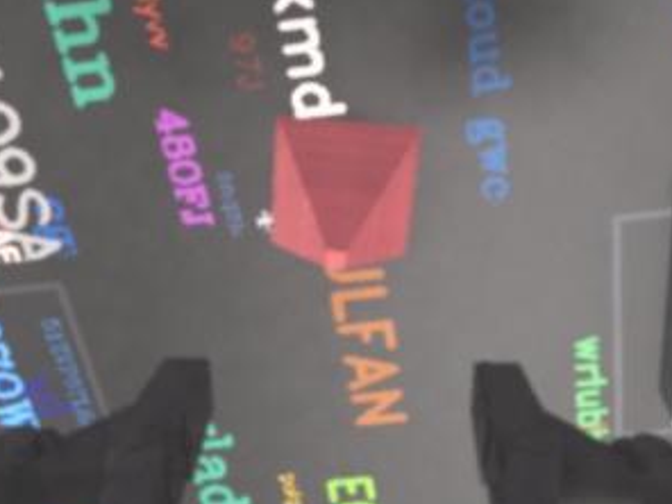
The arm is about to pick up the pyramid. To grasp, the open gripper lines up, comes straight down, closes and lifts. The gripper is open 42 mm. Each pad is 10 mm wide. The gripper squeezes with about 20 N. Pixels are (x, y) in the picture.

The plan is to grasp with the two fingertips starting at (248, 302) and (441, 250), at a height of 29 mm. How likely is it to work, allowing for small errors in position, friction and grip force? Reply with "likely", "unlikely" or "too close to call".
too close to call
